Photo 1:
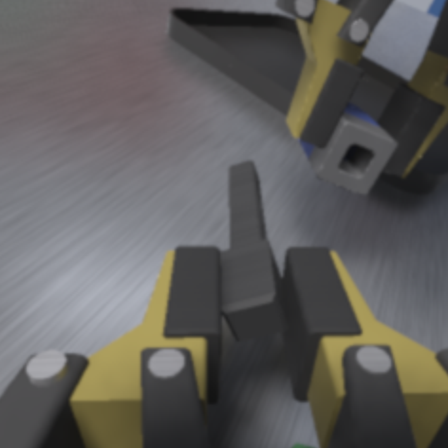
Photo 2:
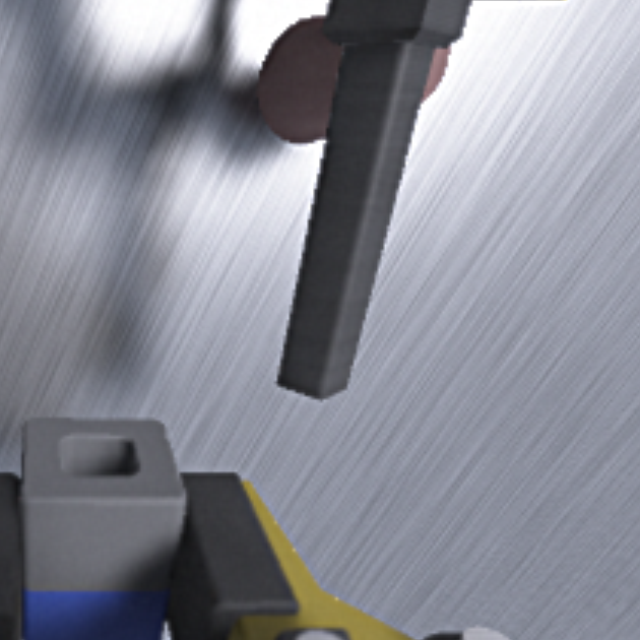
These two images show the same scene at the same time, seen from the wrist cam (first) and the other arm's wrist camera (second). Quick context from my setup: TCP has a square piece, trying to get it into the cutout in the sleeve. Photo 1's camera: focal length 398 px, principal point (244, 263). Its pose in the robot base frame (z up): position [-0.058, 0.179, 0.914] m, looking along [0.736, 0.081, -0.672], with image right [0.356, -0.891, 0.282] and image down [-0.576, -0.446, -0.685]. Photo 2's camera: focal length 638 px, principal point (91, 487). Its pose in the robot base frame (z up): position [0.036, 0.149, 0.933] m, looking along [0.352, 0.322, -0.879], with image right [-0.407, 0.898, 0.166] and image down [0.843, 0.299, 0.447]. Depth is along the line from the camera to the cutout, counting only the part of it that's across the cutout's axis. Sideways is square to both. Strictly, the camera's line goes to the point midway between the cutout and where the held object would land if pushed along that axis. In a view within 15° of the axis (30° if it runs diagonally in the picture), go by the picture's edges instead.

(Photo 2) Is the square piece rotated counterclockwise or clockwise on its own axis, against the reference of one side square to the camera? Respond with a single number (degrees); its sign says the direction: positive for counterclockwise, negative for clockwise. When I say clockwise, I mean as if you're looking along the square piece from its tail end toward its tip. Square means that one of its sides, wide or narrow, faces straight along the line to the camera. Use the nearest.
-26

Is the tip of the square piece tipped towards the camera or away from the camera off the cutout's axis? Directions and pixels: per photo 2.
towards

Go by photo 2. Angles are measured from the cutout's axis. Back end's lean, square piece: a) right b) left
b

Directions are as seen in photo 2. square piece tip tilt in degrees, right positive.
2

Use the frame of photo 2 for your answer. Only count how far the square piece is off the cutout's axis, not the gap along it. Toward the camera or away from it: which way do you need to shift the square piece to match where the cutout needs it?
Toward

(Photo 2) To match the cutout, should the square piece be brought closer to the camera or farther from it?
Closer

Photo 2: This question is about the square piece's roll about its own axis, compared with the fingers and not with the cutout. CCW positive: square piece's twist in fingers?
+21°
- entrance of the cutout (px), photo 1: (356, 161)
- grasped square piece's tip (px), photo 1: (244, 174)
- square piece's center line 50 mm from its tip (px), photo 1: (253, 296)
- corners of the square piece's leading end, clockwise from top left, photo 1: (227, 166), (252, 158), (260, 181), (236, 188)
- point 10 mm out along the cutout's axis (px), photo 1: (366, 175)
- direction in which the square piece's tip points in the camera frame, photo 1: [-0.04, -0.65, 0.76]
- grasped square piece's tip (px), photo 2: (311, 386)
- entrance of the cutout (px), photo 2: (99, 454)
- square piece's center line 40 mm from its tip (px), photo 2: (392, 34)
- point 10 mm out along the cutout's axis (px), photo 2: (104, 377)
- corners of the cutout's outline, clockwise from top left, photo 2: (61, 435), (131, 436), (139, 475), (63, 475)
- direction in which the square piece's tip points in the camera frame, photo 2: [-0.04, 0.86, 0.51]
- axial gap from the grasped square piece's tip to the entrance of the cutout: 2 mm
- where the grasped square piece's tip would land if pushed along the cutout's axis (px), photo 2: (306, 402)
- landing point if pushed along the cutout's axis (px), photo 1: (243, 170)

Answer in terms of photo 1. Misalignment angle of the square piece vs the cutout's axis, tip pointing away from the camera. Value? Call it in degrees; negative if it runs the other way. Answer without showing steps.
-3

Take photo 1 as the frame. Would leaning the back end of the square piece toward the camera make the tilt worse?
No
